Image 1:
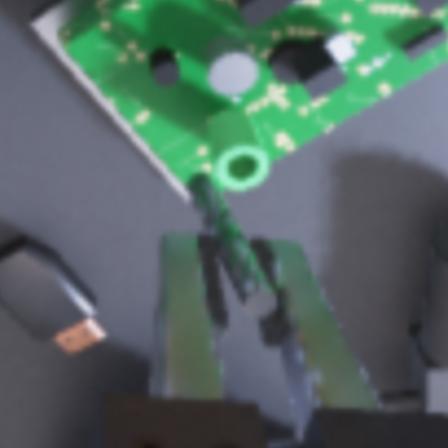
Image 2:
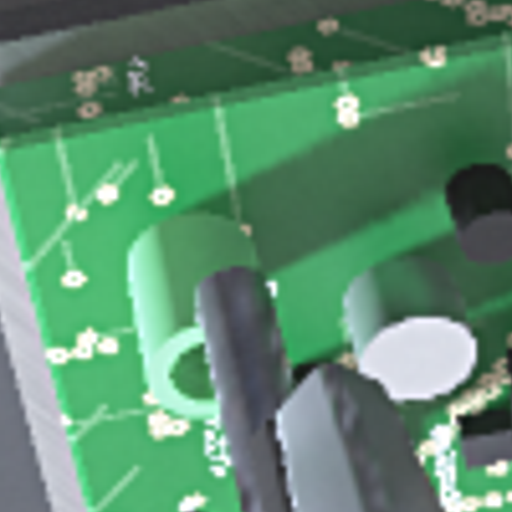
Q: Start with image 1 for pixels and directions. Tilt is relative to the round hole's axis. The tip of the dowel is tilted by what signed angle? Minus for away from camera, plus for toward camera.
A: -4°

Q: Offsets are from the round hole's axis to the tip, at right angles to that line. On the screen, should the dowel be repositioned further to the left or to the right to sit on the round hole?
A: It should be repositioned further to the right.

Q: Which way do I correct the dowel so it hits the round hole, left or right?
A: right

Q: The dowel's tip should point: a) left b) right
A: b
